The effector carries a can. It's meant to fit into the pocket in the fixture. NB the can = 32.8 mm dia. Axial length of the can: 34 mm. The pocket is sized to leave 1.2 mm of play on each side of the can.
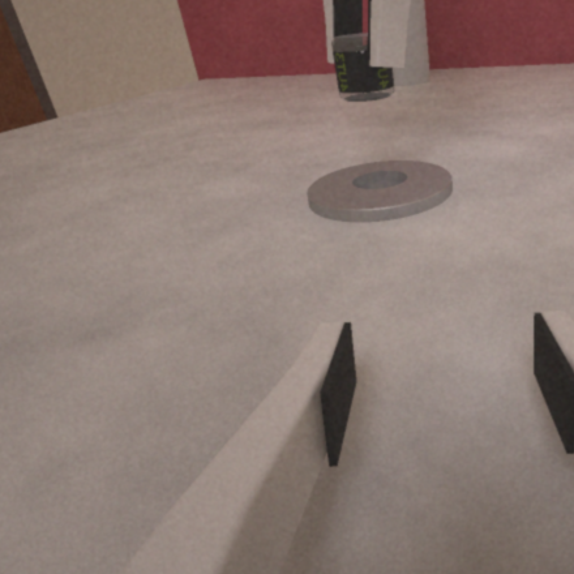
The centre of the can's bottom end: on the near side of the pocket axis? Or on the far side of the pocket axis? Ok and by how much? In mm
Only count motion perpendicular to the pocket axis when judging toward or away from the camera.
Unclear from this view: probably between 3.0 mm to the near side and 9.0 mm to the far side. A closer look or another angle would help.
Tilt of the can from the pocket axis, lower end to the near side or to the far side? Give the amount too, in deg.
0 degrees
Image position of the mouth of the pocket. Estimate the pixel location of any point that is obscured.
(379, 179)
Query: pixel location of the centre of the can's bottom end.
(367, 96)
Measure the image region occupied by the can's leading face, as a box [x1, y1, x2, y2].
[343, 92, 391, 101]
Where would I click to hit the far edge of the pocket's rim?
(378, 171)
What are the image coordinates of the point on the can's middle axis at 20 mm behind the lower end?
(363, 61)
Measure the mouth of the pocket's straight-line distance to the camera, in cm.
33.6 cm
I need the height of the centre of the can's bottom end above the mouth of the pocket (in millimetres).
50.9
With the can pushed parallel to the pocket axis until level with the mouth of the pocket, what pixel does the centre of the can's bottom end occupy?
(378, 178)
